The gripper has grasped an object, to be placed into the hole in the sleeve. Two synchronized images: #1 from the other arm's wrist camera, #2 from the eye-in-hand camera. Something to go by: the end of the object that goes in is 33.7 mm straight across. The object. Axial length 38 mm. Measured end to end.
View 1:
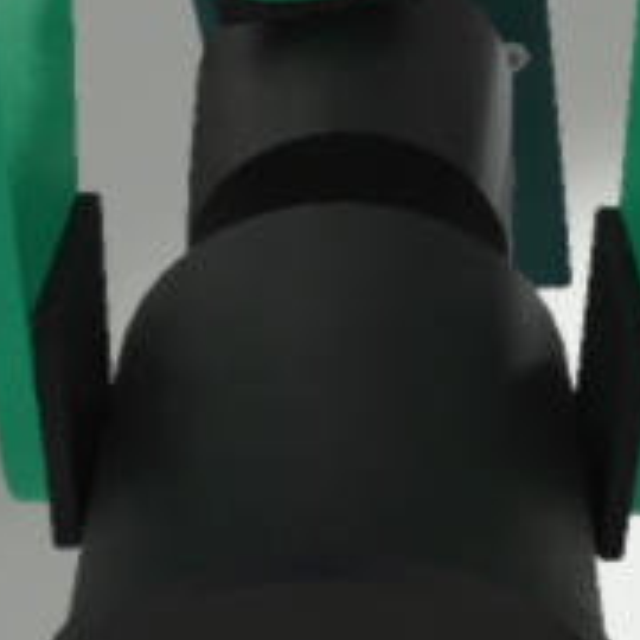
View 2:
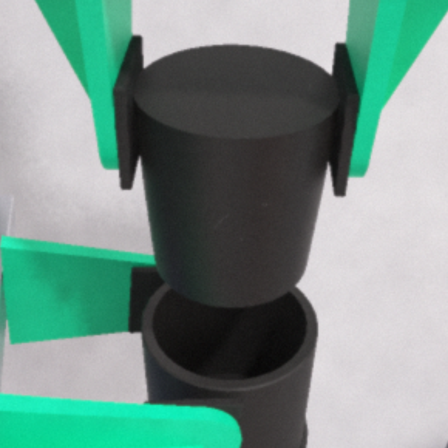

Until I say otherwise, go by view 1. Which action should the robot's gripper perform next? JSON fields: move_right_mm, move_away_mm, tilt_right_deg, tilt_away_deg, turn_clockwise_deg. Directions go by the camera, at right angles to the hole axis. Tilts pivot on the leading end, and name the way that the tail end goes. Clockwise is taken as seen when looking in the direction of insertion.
{"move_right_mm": -0.1, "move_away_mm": 0.1, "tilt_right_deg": 0, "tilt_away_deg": 0, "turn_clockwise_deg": 0}
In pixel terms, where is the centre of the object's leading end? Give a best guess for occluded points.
(347, 273)
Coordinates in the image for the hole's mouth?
(343, 395)
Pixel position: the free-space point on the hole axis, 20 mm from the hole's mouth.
(347, 270)
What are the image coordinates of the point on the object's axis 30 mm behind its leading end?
(352, 127)
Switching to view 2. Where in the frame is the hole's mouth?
(229, 320)
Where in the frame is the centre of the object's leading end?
(231, 254)
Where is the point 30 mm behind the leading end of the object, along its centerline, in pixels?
(235, 124)
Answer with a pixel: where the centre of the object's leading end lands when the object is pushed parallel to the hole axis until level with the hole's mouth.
(229, 321)
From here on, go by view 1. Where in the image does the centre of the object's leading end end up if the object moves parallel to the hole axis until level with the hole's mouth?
(344, 394)
